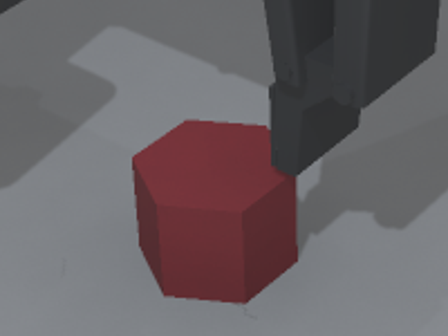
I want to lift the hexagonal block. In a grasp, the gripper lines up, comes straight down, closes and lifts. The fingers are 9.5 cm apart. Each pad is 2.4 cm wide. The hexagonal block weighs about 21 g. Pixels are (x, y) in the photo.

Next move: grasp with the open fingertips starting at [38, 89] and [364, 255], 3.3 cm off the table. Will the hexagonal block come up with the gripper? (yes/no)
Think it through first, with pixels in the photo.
Way in: clear.
Between the pads: nothing. They close 0.7 cm short of it.
Answer: no
